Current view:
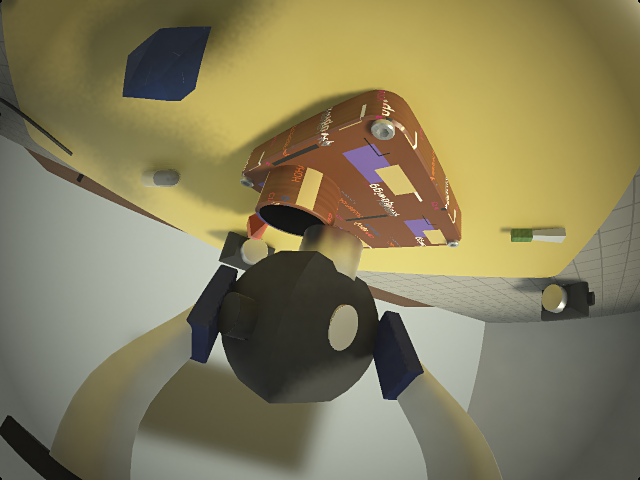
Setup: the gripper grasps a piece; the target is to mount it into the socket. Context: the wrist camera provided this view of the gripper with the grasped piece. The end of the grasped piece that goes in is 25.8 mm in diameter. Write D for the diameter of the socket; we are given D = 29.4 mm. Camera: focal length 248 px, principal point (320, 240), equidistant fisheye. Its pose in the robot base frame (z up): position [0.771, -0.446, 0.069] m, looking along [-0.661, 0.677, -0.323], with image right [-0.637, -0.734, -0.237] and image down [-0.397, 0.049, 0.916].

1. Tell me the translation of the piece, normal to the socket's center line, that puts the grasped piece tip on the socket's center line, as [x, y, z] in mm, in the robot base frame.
[16.1, 10.2, 0.0]
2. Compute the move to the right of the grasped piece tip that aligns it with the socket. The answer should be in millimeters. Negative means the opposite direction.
-19
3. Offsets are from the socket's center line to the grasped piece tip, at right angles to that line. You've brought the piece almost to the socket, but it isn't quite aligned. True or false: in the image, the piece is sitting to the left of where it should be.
False
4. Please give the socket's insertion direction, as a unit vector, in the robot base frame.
[0.00, 0.00, -1.00]
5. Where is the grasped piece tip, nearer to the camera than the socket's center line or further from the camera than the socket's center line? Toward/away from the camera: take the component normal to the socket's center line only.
Further
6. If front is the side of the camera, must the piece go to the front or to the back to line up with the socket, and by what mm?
To the front, 3 mm.
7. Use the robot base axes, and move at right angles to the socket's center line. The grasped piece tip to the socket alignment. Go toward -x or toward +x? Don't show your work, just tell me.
+x
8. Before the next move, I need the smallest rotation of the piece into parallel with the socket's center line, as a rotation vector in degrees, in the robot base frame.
[2, -3, 0]
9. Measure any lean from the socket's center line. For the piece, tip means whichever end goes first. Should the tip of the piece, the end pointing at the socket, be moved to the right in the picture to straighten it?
No
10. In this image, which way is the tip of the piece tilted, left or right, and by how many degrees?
Right, 3.2 degrees
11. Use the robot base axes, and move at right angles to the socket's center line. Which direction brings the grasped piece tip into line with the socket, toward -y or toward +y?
+y
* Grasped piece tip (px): (334, 238)
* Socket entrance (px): (292, 222)
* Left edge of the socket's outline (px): (259, 213)
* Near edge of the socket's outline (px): (293, 207)
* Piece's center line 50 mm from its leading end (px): (298, 353)
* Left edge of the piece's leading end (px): (307, 229)
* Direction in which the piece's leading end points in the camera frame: [0.29, -0.90, 0.33]
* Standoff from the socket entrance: 1 mm
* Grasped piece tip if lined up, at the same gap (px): (292, 224)
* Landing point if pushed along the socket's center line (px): (334, 236)
